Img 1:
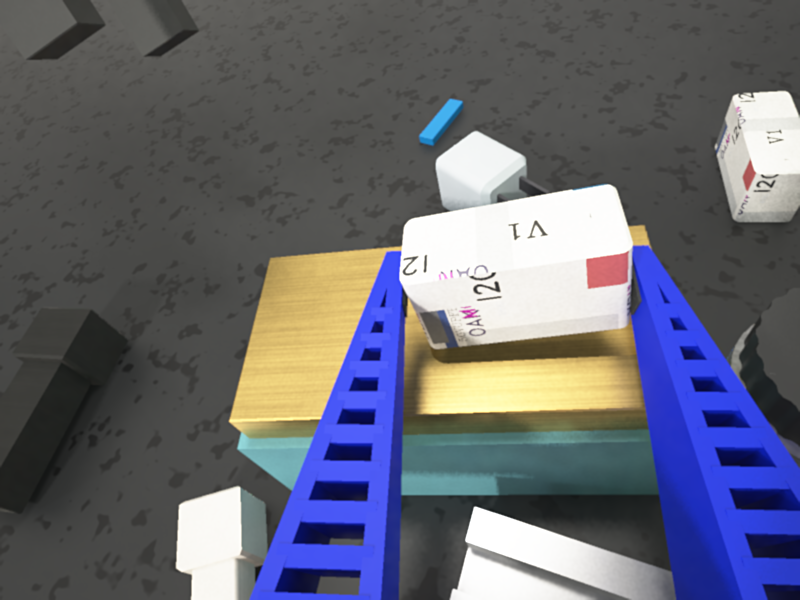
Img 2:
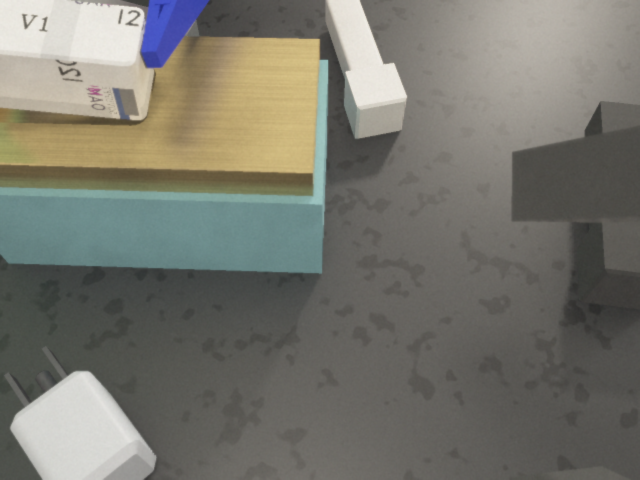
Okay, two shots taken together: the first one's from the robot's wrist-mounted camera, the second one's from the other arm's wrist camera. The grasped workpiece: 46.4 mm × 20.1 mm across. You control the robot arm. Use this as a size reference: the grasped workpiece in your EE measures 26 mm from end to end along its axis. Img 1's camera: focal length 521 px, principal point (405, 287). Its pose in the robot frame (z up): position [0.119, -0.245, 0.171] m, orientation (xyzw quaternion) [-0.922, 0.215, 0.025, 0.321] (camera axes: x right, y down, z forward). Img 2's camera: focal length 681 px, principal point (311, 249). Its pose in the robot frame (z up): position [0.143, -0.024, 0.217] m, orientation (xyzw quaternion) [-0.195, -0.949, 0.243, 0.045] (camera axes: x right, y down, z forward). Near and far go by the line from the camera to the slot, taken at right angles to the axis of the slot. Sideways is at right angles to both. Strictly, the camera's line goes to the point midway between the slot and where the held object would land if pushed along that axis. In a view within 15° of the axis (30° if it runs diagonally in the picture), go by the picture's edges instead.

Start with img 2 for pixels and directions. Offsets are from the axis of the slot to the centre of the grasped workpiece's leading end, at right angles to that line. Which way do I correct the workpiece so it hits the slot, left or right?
left
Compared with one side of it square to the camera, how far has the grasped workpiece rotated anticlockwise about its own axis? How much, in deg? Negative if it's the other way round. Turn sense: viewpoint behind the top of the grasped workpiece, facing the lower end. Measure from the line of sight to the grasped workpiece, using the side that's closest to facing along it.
-26
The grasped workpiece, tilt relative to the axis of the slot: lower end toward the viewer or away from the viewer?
away
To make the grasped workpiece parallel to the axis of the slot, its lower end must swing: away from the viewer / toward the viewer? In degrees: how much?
7 deg toward
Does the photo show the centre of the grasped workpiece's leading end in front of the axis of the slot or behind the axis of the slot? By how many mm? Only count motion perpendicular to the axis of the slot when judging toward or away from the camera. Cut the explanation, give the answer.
1.7 mm in front
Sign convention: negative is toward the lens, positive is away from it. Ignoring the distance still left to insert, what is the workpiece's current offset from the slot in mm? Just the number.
-1.7
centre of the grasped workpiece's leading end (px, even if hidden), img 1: (522, 307)
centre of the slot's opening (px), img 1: (531, 316)
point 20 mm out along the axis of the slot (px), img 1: (531, 267)
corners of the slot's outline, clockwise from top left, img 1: (431, 284), (628, 270), (650, 354), (430, 364)
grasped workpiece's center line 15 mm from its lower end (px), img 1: (513, 267)
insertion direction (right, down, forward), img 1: [0.19, 0.58, 0.79]
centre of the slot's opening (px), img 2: (70, 92)
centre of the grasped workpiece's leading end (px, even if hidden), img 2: (72, 87)
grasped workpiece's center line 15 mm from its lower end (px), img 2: (61, 54)
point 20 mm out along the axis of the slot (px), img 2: (47, 44)
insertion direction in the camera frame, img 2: [0.01, 0.48, 0.88]
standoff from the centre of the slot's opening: 3.3 mm
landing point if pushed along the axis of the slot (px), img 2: (76, 94)
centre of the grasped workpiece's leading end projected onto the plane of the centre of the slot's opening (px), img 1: (522, 314)
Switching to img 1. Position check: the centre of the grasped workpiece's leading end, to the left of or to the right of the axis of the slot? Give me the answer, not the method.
left
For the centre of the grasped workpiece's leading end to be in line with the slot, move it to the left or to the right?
right
